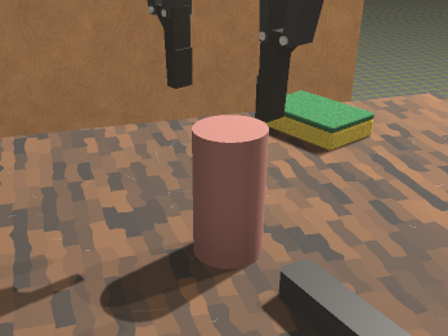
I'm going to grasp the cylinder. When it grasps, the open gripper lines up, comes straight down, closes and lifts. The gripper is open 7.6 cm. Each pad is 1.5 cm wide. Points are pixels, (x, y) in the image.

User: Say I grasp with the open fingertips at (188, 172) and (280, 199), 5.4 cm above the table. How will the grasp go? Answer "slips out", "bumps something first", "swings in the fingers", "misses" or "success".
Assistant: success
